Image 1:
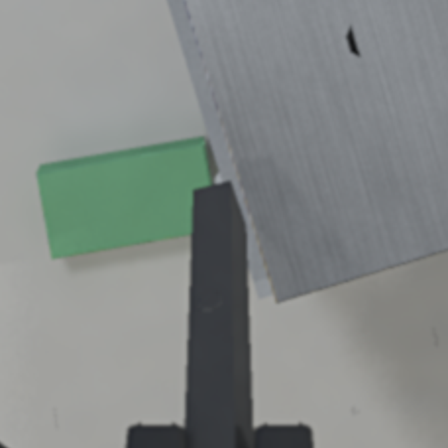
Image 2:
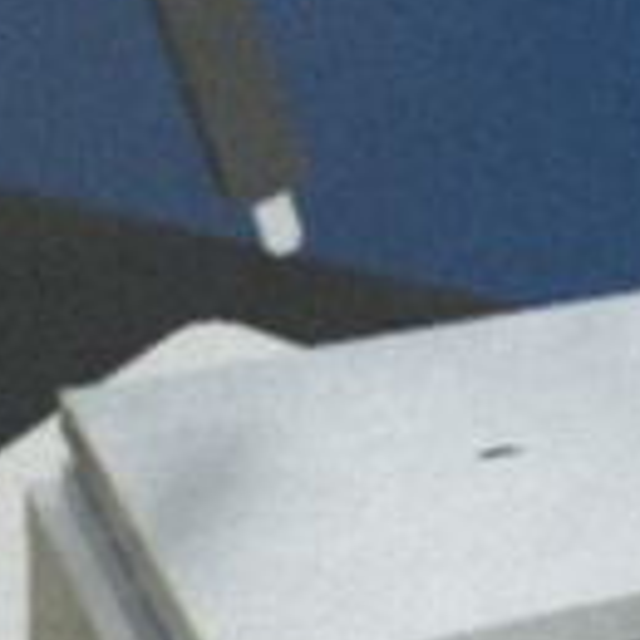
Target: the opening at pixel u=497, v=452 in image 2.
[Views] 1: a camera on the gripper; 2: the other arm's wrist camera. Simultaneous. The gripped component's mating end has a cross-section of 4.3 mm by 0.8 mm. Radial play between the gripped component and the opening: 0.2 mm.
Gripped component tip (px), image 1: (219, 178)
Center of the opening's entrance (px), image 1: (351, 42)
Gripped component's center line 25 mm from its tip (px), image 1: (220, 274)
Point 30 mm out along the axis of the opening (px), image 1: (379, 70)
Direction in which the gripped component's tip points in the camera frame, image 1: [0.00, -0.39, 0.92]
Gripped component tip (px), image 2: (287, 249)
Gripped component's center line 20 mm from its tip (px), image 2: (234, 101)
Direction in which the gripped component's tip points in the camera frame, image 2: [0.32, 0.85, 0.41]
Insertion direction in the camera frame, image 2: [-0.02, 0.89, 0.45]
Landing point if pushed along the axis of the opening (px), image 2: (282, 341)
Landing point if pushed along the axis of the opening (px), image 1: (217, 160)
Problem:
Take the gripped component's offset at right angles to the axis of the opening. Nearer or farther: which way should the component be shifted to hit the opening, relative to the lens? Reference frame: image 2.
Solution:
Nearer
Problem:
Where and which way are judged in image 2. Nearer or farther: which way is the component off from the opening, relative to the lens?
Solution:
Farther
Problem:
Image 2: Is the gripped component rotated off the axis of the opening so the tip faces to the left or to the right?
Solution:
Right
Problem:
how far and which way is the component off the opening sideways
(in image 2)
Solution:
25.6 mm left
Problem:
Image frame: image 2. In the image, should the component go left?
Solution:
No
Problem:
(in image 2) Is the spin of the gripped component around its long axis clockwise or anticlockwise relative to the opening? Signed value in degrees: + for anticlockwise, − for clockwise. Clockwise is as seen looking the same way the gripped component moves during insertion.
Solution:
0
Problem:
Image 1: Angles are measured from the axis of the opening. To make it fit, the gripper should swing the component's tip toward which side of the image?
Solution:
Left
